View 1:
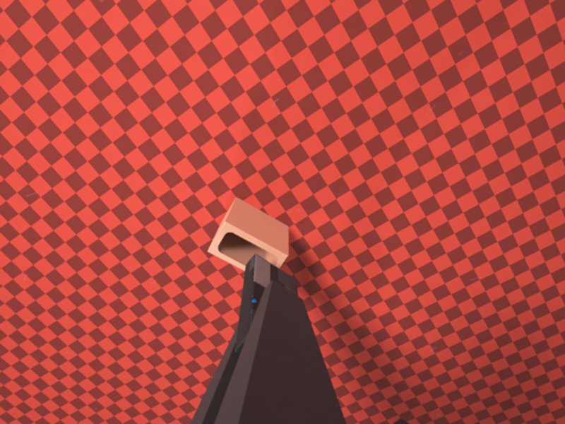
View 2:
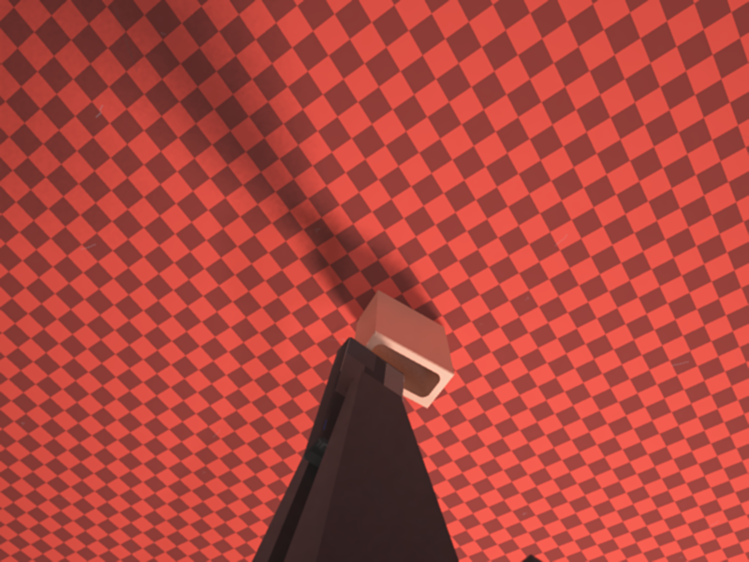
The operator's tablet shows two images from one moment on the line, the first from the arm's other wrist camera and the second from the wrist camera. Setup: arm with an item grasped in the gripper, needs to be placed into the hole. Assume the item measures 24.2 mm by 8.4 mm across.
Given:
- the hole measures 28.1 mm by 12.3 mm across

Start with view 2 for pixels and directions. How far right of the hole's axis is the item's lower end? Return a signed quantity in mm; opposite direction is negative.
-11.3
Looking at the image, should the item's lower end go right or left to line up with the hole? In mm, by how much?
Right, 11.3 mm
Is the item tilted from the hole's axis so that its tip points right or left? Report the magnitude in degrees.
Right, 2.8 degrees
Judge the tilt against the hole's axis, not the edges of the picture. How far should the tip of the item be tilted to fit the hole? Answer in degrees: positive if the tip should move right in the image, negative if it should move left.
-2.8°
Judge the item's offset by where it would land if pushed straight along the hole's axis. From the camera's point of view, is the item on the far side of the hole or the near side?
The near side
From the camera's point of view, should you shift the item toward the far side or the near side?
The far side
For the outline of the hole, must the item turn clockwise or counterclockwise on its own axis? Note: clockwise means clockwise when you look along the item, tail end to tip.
Counterclockwise
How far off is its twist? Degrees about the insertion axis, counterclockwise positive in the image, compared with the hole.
-6.1
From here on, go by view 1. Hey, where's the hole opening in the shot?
(247, 254)
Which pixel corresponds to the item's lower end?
(271, 272)
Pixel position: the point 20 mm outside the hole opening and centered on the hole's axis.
(242, 276)
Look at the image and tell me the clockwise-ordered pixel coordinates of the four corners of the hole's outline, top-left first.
(227, 229), (279, 258), (267, 277), (215, 250)
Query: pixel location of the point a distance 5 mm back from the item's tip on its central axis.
(271, 278)
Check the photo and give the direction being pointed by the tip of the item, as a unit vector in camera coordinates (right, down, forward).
[-0.03, -0.38, 0.92]
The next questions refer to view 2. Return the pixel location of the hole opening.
(402, 371)
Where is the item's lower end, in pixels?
(370, 363)
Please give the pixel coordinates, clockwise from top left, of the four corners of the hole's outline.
(378, 341), (443, 376), (425, 400), (360, 366)
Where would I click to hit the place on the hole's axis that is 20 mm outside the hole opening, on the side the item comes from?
(403, 406)
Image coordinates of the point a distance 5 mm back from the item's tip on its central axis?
(369, 370)
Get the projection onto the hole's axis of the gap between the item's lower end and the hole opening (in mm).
5.3 mm
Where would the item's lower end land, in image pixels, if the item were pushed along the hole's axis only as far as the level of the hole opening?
(371, 355)
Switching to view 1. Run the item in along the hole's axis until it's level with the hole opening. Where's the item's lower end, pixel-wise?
(271, 266)
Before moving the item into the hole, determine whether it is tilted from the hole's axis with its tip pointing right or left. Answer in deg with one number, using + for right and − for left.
-3.1
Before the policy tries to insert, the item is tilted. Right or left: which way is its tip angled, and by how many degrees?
Left, 3.1 degrees
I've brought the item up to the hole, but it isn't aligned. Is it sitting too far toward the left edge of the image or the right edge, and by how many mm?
The right edge, 12.2 mm
